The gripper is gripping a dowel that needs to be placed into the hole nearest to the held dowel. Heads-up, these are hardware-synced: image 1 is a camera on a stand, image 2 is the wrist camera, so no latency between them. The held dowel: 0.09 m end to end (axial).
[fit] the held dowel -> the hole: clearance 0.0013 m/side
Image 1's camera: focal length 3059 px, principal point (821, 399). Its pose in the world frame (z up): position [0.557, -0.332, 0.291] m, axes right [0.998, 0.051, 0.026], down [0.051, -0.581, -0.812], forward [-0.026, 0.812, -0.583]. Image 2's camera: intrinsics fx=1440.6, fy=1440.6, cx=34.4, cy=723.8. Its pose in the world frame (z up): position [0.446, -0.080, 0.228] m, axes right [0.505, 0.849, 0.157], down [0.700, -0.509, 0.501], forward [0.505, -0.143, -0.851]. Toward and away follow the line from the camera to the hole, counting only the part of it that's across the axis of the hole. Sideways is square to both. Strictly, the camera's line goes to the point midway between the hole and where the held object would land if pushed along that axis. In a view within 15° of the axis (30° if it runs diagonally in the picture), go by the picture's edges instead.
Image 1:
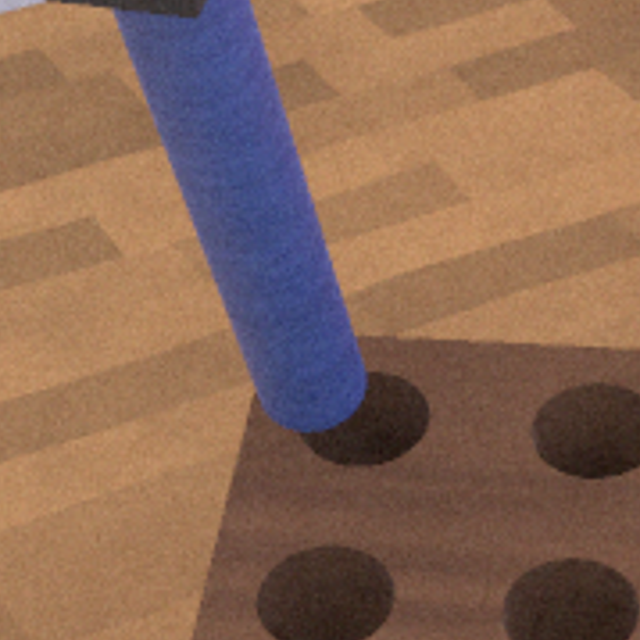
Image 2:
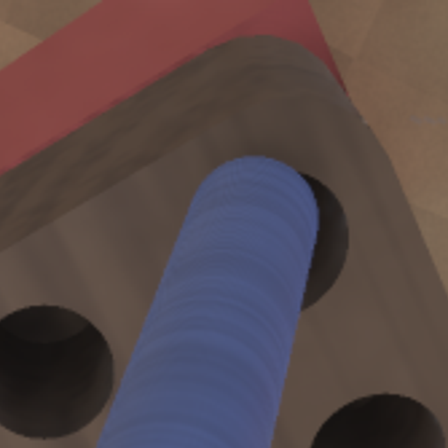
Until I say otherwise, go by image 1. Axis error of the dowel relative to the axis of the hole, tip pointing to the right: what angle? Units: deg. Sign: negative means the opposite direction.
+5
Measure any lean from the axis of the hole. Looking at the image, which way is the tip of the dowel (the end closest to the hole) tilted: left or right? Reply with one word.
right
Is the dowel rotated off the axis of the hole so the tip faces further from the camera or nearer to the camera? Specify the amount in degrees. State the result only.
Further, 13°
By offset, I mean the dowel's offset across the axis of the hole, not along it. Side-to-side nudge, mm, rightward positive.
5 mm
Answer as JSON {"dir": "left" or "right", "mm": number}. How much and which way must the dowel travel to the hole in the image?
{"dir": "right", "mm": 5}
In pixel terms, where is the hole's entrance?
(364, 418)
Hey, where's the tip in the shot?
(312, 384)
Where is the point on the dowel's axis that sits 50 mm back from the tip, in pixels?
(223, 127)
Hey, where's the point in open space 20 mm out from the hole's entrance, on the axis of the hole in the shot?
(347, 291)
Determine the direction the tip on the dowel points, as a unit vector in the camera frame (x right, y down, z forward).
[0.03, 0.49, 0.87]
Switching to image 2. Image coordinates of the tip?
(253, 221)
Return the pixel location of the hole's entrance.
(273, 246)
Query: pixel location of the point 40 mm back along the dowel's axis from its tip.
(188, 437)
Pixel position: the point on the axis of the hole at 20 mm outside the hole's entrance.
(303, 320)
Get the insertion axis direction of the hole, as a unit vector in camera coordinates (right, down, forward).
[0.01, -0.59, 0.81]
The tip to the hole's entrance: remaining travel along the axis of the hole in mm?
6 mm
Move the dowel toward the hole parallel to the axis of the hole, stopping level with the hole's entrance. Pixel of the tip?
(246, 203)
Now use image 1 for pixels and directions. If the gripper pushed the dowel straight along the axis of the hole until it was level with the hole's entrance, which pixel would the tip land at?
(317, 419)
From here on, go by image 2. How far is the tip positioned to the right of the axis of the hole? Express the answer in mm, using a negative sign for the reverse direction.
-1
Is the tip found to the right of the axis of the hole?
No
